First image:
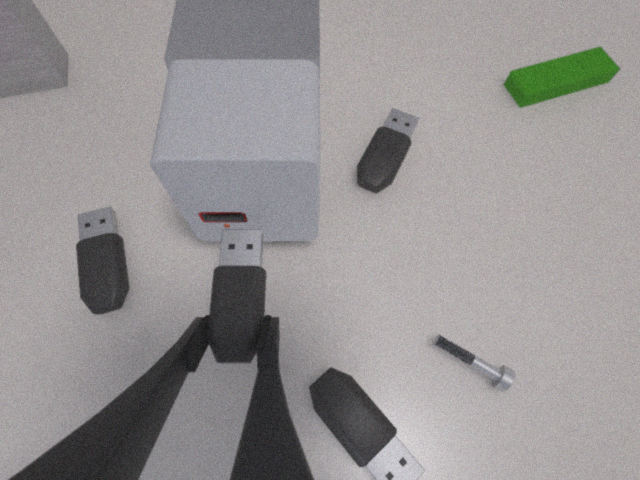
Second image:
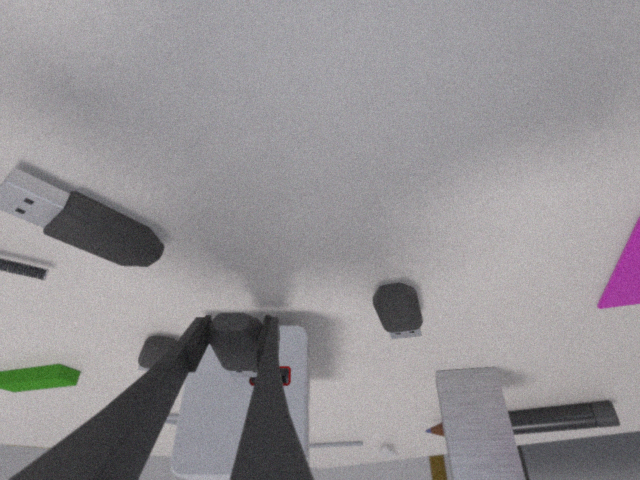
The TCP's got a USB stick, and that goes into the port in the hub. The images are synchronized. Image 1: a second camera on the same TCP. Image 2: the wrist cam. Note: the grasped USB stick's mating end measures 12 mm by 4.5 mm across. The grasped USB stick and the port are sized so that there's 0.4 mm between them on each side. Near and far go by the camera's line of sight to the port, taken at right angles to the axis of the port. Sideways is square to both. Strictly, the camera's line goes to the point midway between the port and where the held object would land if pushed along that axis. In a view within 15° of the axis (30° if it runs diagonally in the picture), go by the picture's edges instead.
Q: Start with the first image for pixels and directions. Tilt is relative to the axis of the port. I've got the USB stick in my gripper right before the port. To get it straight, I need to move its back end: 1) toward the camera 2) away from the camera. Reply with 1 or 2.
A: 1
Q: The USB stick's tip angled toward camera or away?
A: toward
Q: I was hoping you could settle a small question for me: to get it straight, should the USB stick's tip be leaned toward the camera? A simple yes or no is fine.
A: No
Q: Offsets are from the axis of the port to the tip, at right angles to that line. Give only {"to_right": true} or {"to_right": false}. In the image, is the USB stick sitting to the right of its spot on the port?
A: {"to_right": true}
